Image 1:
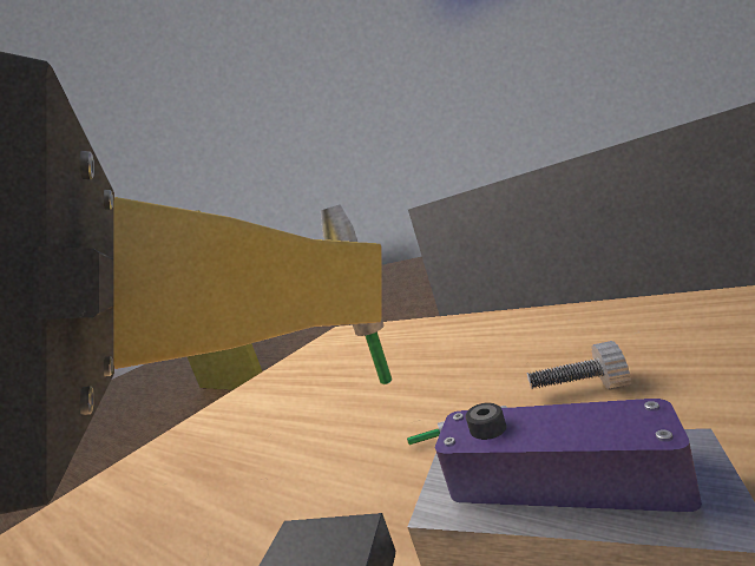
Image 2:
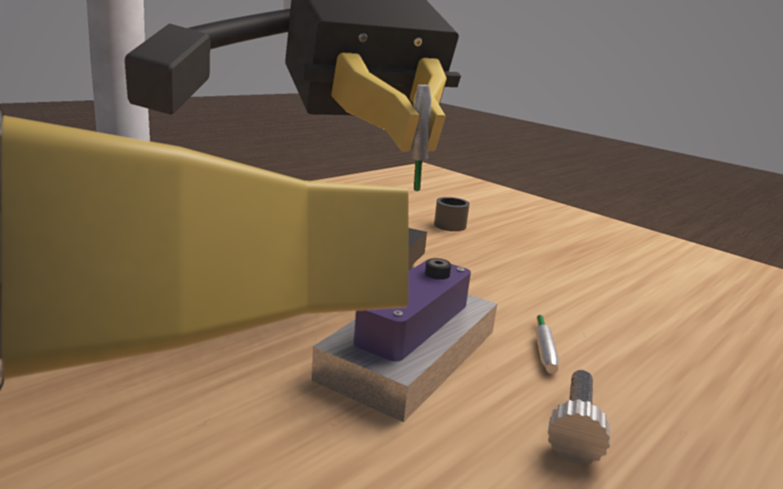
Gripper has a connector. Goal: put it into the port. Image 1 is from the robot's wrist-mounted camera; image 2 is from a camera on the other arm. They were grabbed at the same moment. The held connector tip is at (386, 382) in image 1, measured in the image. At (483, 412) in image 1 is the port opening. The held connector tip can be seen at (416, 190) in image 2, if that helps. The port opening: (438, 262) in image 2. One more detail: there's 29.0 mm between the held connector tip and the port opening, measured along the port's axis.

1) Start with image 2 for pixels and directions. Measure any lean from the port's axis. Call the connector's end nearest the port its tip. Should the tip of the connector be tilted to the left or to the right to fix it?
The tip should be tilted to the left.
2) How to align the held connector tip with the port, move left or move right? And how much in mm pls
Right, 16 mm
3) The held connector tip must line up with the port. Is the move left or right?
Right
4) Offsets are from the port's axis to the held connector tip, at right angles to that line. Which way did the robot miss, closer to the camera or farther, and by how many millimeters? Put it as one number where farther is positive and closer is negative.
+29 mm
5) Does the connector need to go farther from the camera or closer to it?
Closer to the camera, by 29 mm.
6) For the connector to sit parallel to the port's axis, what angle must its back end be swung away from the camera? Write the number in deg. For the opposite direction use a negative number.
1
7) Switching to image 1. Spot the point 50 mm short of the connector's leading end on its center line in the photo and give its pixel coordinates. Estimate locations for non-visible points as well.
(336, 227)
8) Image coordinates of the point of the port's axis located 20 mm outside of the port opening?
(468, 362)
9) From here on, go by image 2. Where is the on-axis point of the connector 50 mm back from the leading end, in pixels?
(422, 97)
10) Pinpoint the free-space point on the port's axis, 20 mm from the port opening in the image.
(443, 226)
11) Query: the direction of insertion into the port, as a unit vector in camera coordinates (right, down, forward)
[-0.09, 0.93, 0.36]
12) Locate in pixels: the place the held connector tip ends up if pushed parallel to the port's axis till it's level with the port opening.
(411, 240)
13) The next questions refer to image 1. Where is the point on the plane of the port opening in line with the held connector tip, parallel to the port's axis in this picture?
(413, 462)
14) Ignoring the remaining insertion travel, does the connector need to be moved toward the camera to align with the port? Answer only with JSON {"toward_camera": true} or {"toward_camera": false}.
{"toward_camera": false}
